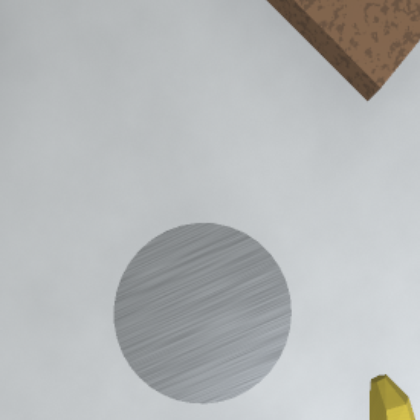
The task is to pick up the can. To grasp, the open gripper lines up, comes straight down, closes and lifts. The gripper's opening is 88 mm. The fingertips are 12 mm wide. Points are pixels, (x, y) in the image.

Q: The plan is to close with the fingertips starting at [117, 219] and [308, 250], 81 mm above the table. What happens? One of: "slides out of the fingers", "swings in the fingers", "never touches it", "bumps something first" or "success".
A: slides out of the fingers
